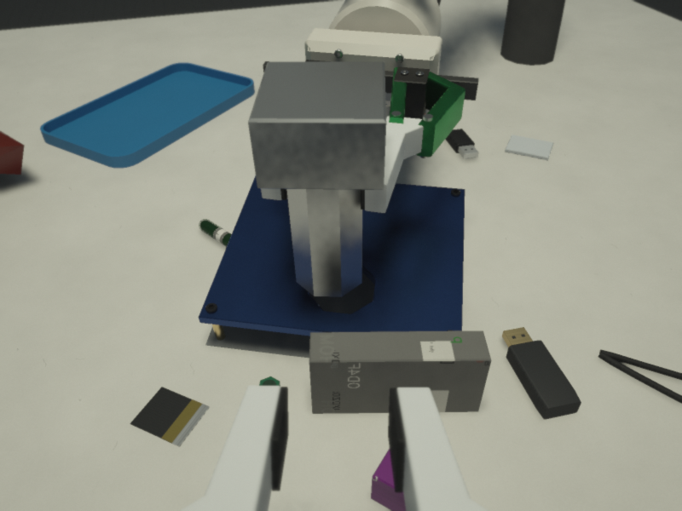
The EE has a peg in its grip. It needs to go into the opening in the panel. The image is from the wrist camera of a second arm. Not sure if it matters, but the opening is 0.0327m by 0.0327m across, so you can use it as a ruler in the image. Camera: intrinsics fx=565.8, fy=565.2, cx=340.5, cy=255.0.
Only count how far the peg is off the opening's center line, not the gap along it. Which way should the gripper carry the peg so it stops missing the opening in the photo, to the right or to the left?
It should carry it to the right.
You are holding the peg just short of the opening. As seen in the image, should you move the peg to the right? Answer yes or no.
Yes
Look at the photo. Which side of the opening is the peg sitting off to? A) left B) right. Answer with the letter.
A
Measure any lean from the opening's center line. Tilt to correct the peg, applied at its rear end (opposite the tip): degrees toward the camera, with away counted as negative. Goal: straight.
5°
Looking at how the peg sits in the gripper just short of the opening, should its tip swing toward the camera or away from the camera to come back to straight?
Its tip should swing 5° away from the camera.
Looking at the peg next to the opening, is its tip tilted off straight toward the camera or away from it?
Its tip is tilted off toward the camera.
